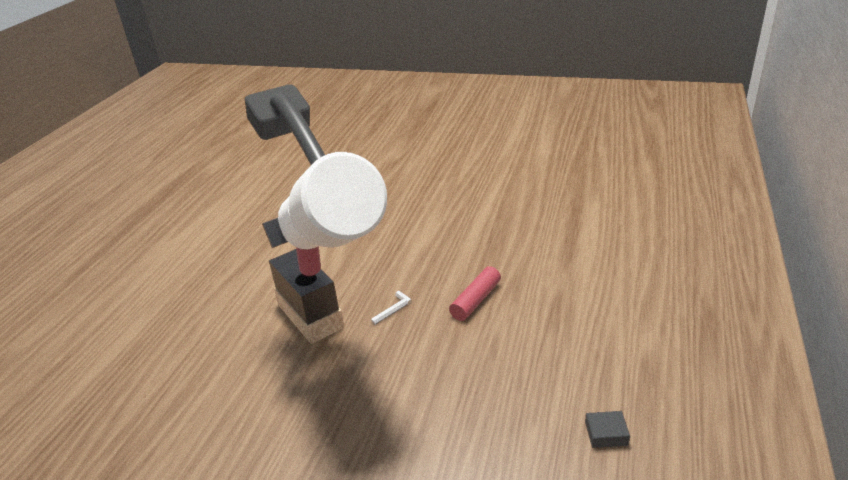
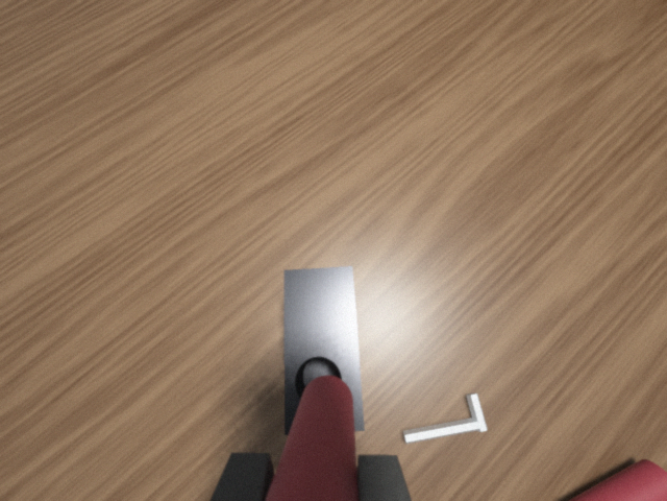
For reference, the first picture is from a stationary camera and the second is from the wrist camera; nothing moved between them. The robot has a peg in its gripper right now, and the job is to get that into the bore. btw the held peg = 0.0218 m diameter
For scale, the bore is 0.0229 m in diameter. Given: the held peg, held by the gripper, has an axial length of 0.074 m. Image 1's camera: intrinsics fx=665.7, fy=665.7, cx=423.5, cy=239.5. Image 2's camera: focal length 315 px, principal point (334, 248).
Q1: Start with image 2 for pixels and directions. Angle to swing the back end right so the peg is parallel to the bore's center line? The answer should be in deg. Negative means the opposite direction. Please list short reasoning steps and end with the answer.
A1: Tip at (327, 401)
50 mm back along its center line: (316, 479)
If it were straight, that would be at (320, 428)
The difference has a component of 3.9 px left
At about 3.71 px/mm, that's 3.9 / 3.71 = 1.1 mm
Its back end leans asin(1.1 / 50) = 1° that way, so its tip points right
Answer: 1
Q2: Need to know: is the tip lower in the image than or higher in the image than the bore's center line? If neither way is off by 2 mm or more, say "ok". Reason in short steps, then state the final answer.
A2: Tip at (327, 401), bore at (318, 381)
Gap along the axis ≈ 17.1 mm
Pushed straight in, it lands at (328, 396)
Its miss has a component of 14.7 px down in the image
Scale that way ≈ 2.28 px/mm
Offset = 14.7 / 2.28 = 6.4 mm
Answer: Lower
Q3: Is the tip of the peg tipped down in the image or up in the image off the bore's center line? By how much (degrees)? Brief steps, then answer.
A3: Tip at (327, 401)
50 mm back along its center line: (316, 479)
If it were straight, that would be at (320, 428)
The difference has a component of 52.8 px down in the image
At about 4.29 px/mm, that's 52.8 / 4.29 = 12.3 mm
Its back end leans asin(12.3 / 50) = 14° that way, so its tip points up in the image
Answer: Up, 14°
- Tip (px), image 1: (310, 267)
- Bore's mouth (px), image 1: (305, 279)
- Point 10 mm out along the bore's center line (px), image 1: (304, 271)
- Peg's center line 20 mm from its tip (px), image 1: (308, 254)
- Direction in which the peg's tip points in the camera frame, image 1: [-0.04, 0.67, 0.74]
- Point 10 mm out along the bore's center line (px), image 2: (317, 383)
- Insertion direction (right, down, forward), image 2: [0.02, 0.31, 0.95]
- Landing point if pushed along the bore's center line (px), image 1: (313, 280)
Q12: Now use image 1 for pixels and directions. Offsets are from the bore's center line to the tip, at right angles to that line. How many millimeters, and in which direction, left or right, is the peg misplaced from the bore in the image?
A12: 6.7 mm, right
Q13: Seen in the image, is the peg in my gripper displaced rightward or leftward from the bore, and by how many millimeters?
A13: Rightward, 6.7 mm
